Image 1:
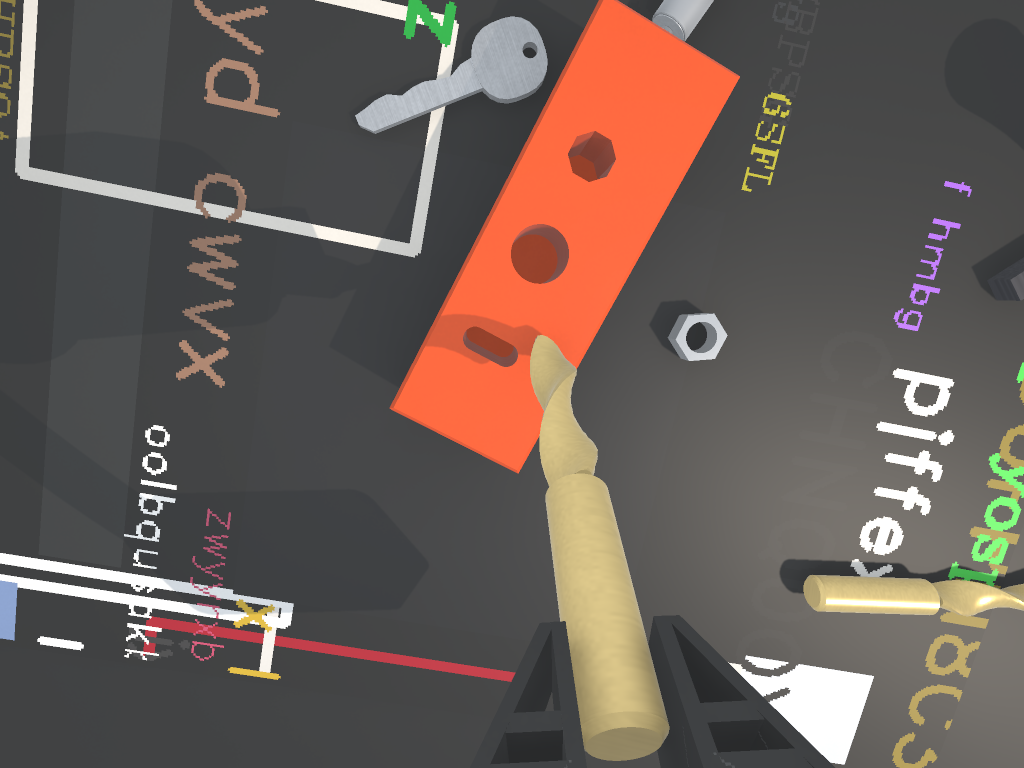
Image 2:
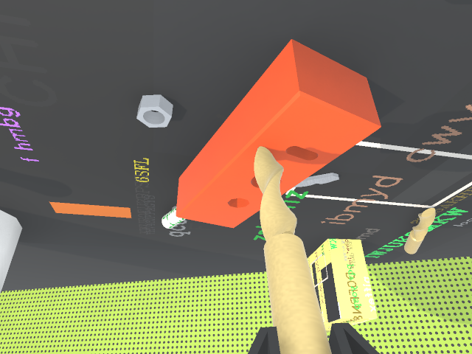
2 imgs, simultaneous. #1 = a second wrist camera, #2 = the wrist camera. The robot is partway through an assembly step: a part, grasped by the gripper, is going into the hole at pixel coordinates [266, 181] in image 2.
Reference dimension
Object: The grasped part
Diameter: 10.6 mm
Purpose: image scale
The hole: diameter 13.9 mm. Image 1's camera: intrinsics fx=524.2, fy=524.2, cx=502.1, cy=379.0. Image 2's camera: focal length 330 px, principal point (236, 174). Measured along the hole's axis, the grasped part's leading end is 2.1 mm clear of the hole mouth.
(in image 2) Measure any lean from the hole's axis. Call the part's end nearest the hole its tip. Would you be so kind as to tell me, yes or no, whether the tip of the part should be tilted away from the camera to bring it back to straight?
No
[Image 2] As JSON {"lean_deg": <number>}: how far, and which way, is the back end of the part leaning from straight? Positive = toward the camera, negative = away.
{"lean_deg": 25}
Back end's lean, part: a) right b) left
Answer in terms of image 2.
a
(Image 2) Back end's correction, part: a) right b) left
b
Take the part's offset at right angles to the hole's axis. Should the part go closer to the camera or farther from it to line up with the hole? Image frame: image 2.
Farther
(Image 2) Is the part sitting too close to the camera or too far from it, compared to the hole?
Too close
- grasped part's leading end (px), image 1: (549, 351)
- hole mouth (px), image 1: (540, 254)
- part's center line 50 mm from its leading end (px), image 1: (579, 510)
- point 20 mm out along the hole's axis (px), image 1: (550, 246)
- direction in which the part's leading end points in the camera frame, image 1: [-0.02, -0.56, 0.83]
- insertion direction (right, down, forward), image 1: [-0.03, -0.16, 0.99]
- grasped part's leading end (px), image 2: (266, 156)
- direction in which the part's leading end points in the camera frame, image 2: [-0.02, -0.56, 0.83]
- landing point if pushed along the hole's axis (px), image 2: (266, 152)
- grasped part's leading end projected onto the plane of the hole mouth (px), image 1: (548, 350)
